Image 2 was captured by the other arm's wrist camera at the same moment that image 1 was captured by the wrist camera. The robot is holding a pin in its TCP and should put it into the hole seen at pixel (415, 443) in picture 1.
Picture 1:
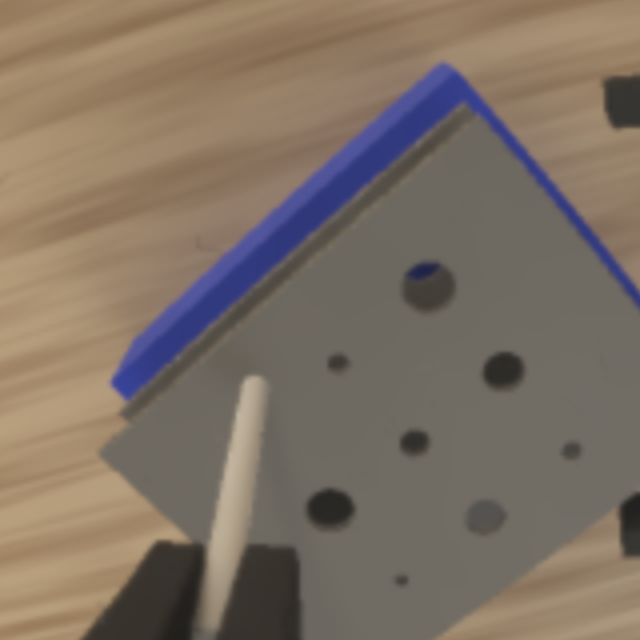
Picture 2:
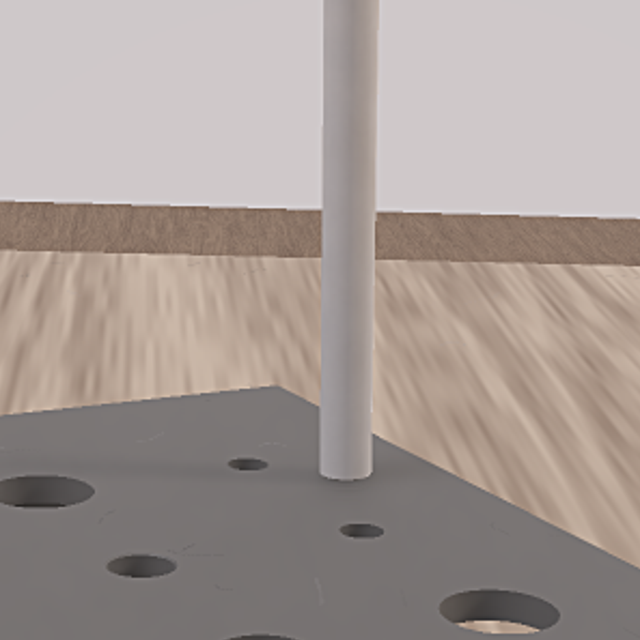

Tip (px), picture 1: x=255, y=387
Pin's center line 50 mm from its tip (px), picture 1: x=228, y=543
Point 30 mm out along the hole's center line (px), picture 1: x=428, y=528
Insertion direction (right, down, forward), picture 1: [0.05, -0.41, 0.91]
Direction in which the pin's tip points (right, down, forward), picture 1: [0.05, -0.44, 0.90]
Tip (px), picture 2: x=345, y=474
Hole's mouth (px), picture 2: x=141, y=564
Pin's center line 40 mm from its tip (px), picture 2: x=351, y=25
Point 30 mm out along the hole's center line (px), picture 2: x=144, y=187
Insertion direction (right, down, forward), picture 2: [-0.05, 0.94, 0.33]
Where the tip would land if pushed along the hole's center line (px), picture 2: x=345, y=476
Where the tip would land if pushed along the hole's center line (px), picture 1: x=255, y=387
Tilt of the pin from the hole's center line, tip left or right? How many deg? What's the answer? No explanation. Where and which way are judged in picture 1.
0°
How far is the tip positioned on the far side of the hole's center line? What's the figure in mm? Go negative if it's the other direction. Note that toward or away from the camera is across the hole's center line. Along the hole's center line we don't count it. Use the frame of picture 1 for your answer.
-10.9
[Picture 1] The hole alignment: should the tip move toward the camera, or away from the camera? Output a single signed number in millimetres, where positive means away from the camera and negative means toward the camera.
10.9
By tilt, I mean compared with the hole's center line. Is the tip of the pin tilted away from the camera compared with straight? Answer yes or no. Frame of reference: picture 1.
no
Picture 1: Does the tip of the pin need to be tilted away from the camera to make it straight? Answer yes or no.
yes
